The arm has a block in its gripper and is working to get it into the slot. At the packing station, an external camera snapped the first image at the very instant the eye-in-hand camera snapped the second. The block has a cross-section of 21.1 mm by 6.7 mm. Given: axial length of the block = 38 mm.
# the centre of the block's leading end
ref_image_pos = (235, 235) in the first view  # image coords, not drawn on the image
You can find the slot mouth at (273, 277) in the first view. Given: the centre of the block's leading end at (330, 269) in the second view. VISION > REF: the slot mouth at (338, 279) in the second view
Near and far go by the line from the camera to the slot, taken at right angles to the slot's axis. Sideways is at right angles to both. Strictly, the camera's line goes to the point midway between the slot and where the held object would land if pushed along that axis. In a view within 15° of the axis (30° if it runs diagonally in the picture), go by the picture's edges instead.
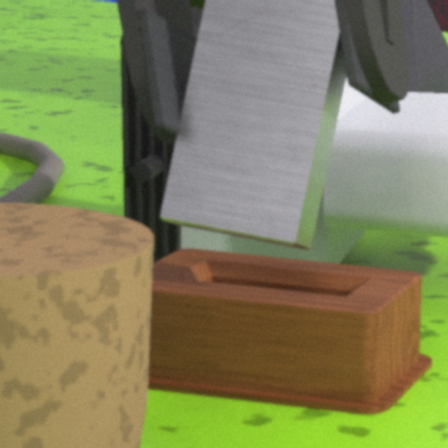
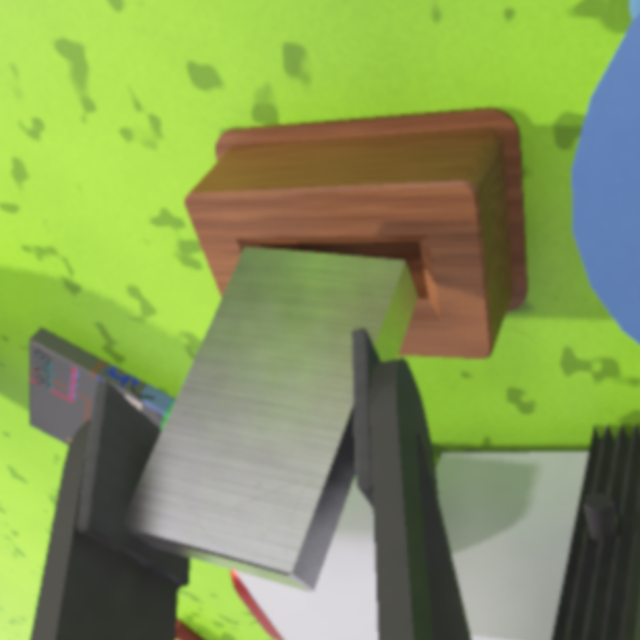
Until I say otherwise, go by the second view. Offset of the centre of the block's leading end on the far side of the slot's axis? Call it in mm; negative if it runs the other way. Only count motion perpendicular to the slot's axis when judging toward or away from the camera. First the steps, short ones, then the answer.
The second view: leading end at (330, 269), slot at (338, 279)
The first view: leading end at (235, 235), slot at (273, 277)
Let g be the gap along the axis, d the offset away from the second view's camera, and s the offset to the right in the second view
s ≈ -1.4 mm
In the second view it looks -0.5 mm out along the axis: 0.65 g + 0.76 d + 0.01 s = -0.5
In the first view it looks 6.2 mm out along the axis: 0.97 g + 0.12 d + 0.21 s = 6.2
Solving: g = 7.6 mm, d = -7.1 mm
So: -7.1
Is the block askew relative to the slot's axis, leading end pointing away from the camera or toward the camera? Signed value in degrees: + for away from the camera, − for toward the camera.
-18
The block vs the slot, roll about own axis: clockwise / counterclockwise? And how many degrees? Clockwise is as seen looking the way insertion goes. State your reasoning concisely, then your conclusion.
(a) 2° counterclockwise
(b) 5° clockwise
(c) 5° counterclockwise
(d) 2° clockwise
Across its leading end, its midline runs from (256, 262) to (412, 277)
Matched to the slot, that would run from (257, 264) to (412, 275)
So it's rolled about 2° clockwise
So: d
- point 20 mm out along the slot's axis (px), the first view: (274, 146)
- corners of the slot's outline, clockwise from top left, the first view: (189, 276), (212, 263), (356, 278), (337, 292)
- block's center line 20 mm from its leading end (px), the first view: (263, 102)
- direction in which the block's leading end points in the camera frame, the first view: [-0.20, 0.98, -0.02]
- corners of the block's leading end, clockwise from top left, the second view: (245, 245), (406, 258), (418, 295), (266, 279)
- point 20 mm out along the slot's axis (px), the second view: (280, 376)
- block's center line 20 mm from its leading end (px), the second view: (272, 415)
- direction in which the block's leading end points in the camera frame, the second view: [0.32, -0.90, 0.29]
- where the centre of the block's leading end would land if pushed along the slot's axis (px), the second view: (351, 235)
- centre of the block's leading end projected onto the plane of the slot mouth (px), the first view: (235, 285)
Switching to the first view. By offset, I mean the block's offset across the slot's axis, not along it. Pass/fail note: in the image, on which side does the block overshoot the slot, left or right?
Left
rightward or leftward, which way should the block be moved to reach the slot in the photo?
rightward
